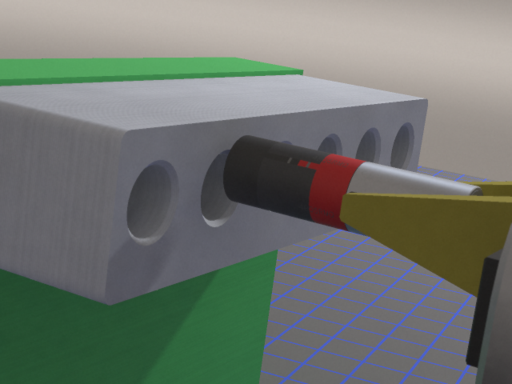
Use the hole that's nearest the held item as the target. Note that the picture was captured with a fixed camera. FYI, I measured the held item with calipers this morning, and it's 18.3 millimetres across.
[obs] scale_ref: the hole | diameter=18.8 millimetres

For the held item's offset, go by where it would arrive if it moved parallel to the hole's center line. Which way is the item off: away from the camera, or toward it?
toward
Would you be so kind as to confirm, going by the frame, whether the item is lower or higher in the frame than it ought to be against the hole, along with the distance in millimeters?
Higher, 6.4 mm
